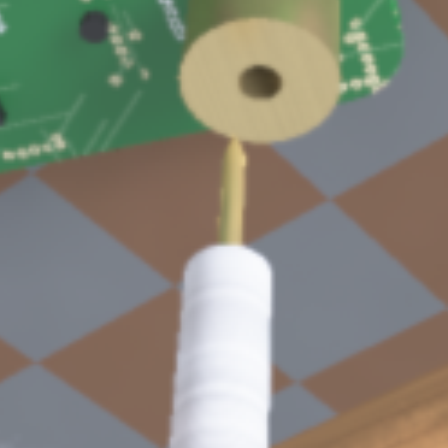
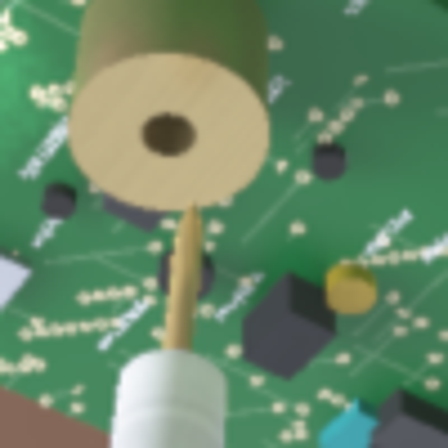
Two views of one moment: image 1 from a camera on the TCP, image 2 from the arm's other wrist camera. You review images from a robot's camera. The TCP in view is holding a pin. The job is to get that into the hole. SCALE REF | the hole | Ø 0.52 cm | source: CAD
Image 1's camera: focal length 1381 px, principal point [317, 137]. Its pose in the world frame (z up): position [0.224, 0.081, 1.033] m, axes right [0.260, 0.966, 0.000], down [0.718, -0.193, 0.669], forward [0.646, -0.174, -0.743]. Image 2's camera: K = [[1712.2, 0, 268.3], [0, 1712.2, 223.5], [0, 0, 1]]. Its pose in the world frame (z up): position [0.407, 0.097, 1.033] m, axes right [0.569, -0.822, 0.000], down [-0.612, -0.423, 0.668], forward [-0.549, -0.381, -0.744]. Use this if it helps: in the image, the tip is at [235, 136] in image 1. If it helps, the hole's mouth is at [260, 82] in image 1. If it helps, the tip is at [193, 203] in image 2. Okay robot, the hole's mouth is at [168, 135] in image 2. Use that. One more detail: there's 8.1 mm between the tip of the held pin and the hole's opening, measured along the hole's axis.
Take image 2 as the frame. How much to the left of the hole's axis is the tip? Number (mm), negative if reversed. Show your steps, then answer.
Tip at [193, 203], hole at [168, 135]
Gap along the axis ≈ 8.1 mm
Pushed straight in, it lands at [196, 145]
Its miss has a component of 28.0 px to the right
Scale that way ≈ 10.89 px/mm
Offset = 28.0 / 10.89 = 2.6 mm
Answer: -2.6

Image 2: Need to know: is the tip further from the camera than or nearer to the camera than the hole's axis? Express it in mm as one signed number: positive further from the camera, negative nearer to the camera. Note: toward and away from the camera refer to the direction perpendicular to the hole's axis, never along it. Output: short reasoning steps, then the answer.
Image 2: tip at [193, 203], hole at [168, 135]
Image 1: tip at [235, 136], hole at [260, 82]
Let g be the gap along the axis, d the offset away from image 2's camera, and s the offset to the right in image 2
s ≈ 2.6 mm
In image 2 it looks 5.9 mm out along the axis: 0.63 g + 0.78 d - 0.01 s = 5.9
In image 1 it looks 6.1 mm out along the axis: 0.64 g - 0.5 d + 0.58 s = 6.1
Solving: g = 8.0 mm, d = 1.1 mm
Answer: 1.1
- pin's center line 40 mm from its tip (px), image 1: [220, 423]
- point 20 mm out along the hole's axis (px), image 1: [254, 205]
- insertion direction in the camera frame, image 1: [0.00, -0.67, 0.74]
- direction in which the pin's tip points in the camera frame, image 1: [-0.01, -0.64, 0.77]
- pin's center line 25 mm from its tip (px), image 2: [170, 418]
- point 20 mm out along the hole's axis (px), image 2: [158, 286]
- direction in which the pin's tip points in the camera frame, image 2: [0.04, -0.68, 0.73]
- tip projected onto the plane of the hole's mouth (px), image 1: [238, 90]
